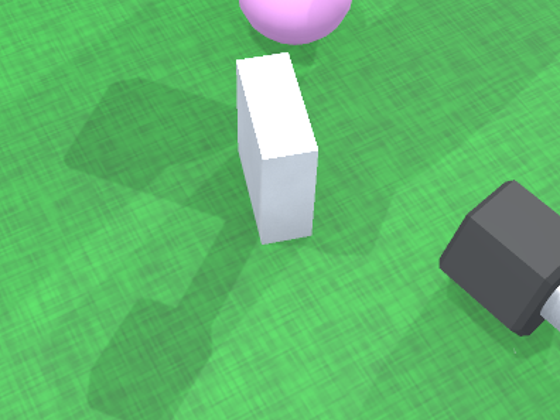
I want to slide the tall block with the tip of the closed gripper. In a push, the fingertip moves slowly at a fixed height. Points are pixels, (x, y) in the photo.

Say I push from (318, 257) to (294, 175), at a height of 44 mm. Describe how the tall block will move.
It slides along with almost no turn.
